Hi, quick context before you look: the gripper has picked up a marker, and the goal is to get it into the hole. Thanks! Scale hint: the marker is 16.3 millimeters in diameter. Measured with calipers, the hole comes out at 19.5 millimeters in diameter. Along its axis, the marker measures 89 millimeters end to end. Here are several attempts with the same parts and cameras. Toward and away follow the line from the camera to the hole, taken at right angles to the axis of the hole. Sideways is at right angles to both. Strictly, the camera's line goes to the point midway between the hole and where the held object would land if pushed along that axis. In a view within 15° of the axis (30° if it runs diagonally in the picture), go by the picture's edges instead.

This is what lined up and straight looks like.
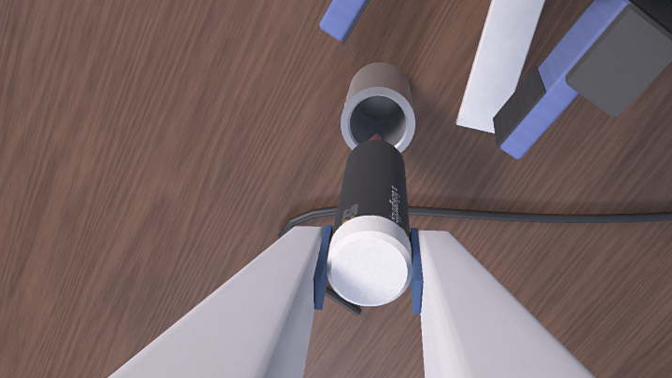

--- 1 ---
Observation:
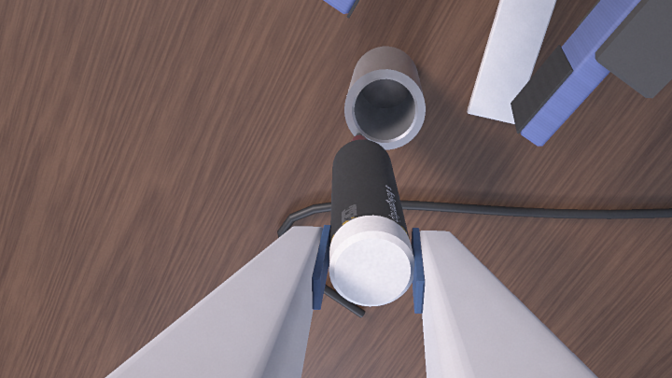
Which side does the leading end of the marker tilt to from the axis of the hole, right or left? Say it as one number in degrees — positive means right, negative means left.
-4

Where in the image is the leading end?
(358, 135)

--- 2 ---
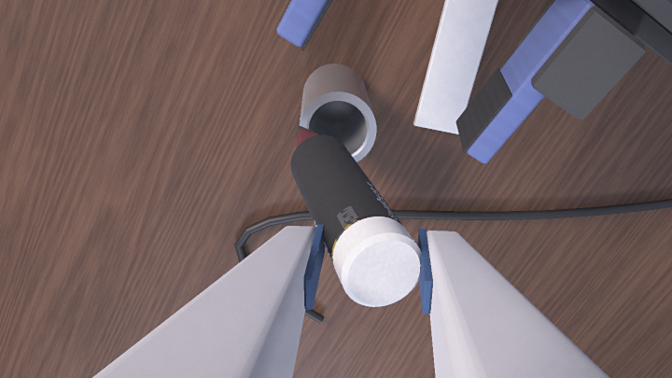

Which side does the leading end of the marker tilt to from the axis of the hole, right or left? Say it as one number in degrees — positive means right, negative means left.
-12

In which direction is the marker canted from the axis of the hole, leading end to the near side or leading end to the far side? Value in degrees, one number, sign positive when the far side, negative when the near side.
-1

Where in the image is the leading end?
(299, 128)

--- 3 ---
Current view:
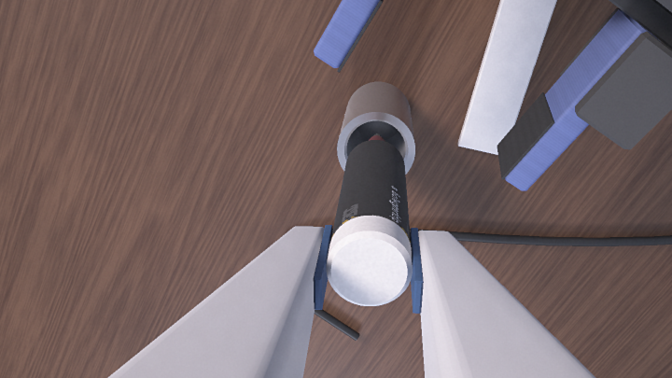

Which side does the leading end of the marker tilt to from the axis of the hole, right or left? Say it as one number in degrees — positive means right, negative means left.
0

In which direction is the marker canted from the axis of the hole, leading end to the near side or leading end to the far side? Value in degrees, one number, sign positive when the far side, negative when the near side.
0

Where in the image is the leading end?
(377, 135)

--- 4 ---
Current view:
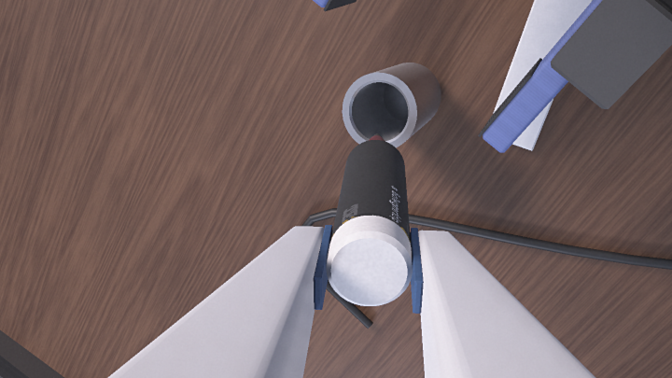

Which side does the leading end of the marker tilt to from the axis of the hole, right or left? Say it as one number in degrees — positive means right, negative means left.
-14

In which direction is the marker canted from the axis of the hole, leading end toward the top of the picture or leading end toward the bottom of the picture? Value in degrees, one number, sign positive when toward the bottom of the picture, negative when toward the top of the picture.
-6

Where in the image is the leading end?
(377, 135)

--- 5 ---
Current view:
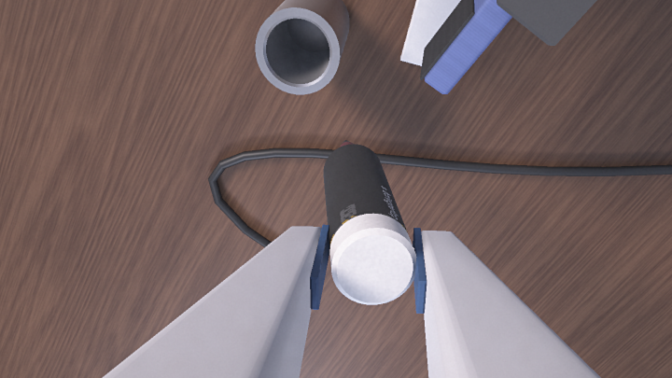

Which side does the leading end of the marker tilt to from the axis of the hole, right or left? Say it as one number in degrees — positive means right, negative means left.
-5

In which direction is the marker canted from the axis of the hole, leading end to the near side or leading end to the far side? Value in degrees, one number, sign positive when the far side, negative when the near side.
+8

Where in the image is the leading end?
(345, 142)

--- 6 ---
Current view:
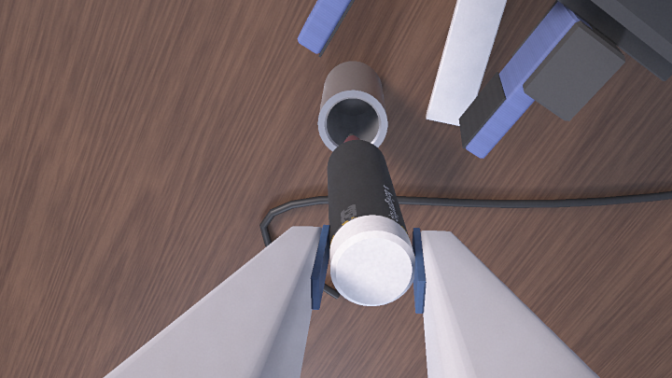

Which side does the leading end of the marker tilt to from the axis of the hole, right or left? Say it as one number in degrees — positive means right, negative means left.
-3

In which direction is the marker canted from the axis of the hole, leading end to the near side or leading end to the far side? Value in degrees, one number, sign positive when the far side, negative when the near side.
+3

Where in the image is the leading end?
(351, 135)

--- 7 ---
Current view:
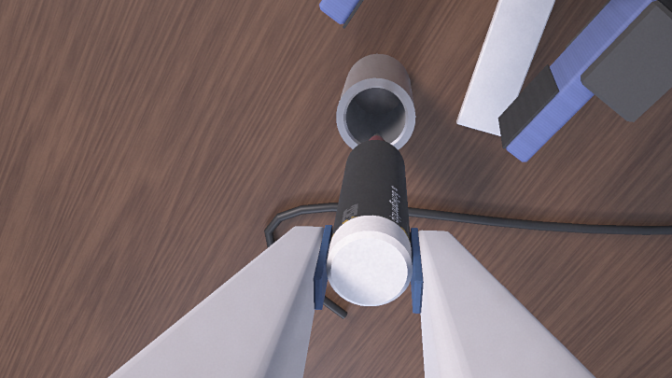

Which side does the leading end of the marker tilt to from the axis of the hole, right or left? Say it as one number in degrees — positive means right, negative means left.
0

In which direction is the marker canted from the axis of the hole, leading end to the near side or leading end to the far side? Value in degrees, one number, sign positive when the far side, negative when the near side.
0

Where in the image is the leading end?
(377, 135)
